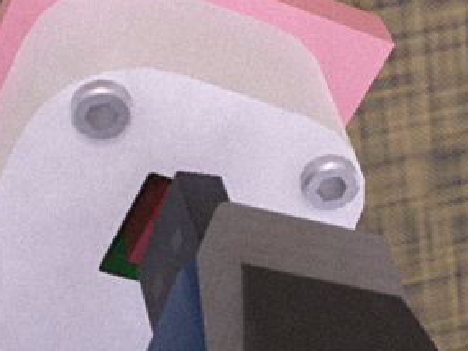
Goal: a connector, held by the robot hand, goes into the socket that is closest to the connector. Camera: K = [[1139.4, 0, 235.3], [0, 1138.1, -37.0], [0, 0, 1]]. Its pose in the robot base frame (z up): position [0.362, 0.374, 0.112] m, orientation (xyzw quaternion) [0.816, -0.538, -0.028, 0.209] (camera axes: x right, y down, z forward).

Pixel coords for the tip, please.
[177, 223]

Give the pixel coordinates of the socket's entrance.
[146, 228]

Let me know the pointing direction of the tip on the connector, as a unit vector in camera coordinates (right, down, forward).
[-0.25, -0.47, 0.84]

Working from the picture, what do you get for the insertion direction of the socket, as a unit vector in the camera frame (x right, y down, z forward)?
[-0.14, -0.44, 0.89]

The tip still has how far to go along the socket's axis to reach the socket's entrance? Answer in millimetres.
2.9 mm

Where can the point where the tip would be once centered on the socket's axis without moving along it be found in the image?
[148, 249]

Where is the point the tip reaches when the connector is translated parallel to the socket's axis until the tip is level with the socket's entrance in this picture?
[174, 203]

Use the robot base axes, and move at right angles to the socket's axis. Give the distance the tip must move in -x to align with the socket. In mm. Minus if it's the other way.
3.6

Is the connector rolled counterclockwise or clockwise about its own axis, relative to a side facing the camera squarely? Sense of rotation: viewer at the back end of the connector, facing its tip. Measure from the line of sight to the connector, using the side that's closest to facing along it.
Clockwise

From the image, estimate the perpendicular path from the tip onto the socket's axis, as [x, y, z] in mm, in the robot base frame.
[-3.6, 1.3, -0.3]

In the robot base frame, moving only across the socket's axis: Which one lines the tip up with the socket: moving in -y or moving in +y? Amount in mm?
+y, 1.3 mm

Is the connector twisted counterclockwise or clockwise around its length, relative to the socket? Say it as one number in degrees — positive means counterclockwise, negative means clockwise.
6

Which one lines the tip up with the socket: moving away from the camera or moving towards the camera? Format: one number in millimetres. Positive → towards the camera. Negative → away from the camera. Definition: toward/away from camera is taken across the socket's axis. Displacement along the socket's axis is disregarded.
-2.5

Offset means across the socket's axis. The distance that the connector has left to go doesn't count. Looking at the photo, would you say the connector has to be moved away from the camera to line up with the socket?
Yes

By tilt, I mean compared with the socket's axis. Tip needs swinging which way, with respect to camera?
Away from the camera.

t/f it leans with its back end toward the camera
false

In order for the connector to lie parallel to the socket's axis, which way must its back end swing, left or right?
Left

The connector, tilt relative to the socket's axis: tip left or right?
Left
